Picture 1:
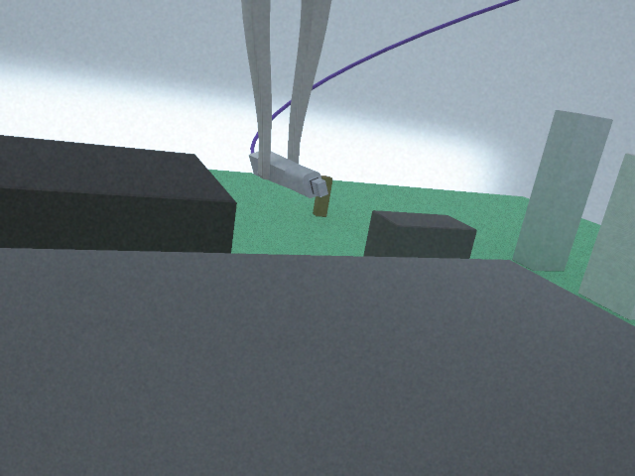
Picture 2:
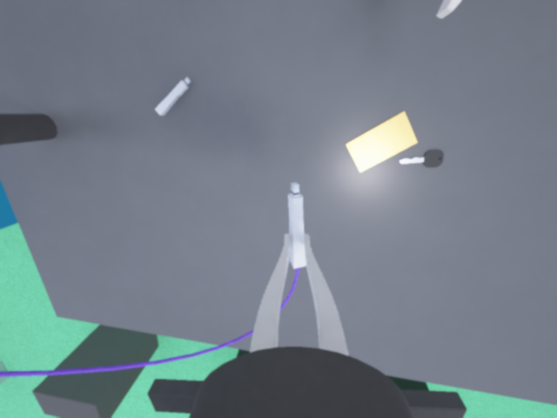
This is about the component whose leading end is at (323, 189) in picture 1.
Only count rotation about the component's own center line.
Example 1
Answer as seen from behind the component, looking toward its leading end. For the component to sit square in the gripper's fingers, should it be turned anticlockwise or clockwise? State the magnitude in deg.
Anticlockwise, 18°
